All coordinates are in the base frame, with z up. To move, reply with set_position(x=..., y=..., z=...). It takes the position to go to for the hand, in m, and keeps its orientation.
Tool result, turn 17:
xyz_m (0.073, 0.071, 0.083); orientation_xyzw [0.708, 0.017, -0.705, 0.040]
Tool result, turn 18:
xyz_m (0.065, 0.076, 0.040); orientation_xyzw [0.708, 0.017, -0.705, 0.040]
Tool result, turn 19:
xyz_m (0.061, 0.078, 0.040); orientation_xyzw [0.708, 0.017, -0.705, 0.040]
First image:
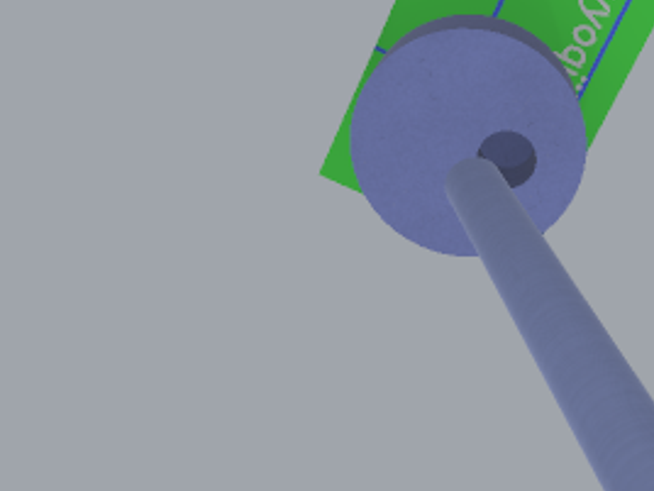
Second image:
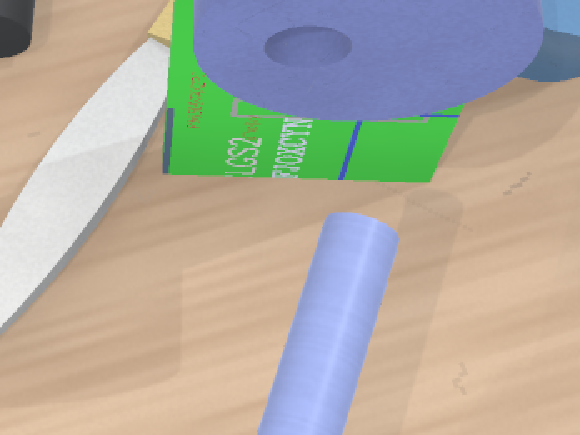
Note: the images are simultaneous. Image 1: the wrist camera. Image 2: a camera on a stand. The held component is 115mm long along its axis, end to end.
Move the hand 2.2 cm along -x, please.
set_position(x=0.039, y=0.078, z=0.040)

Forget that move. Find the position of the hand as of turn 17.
(0.073, 0.071, 0.083)

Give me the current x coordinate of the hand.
0.061
